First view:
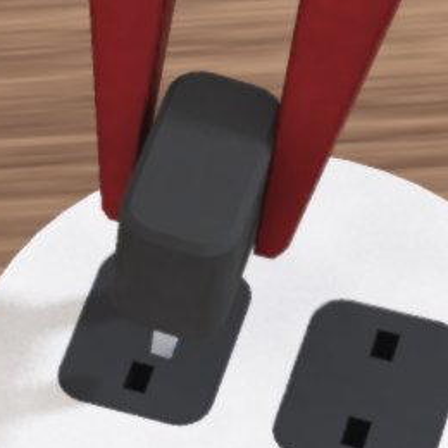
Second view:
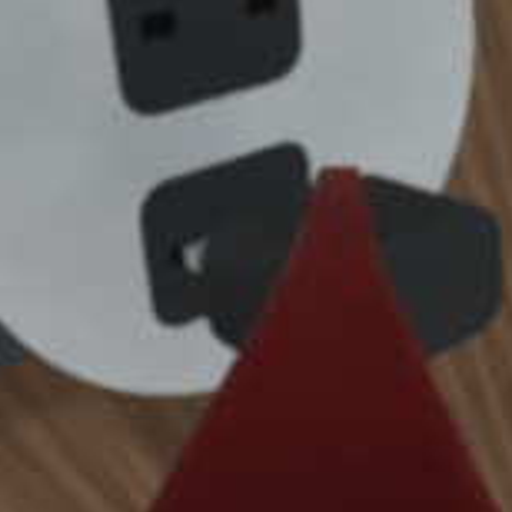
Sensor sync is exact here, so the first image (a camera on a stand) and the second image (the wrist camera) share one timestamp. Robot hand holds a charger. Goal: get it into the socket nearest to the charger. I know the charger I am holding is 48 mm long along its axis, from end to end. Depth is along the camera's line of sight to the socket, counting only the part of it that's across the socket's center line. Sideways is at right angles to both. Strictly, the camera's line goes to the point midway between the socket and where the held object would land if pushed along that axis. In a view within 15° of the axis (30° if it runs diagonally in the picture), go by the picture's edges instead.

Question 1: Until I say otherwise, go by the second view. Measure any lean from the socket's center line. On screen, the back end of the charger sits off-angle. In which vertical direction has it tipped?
Up
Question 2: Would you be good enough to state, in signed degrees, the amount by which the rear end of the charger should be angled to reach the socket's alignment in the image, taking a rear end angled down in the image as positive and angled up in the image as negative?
+4°
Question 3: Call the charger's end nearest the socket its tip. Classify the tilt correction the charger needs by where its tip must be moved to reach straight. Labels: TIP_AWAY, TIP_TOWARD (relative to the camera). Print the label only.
TIP_TOWARD
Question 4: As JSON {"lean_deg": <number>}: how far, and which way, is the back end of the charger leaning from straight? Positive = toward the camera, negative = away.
{"lean_deg": 4}
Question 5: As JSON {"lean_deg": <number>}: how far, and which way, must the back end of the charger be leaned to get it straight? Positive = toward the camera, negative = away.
{"lean_deg": -4}
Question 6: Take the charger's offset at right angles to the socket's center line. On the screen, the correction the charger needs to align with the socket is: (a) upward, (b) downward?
(b) downward
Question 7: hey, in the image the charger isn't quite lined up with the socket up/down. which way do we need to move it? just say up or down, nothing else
down
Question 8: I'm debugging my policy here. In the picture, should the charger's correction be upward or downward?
Downward
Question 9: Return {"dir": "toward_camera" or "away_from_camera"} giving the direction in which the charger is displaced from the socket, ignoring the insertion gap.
{"dir": "toward_camera"}
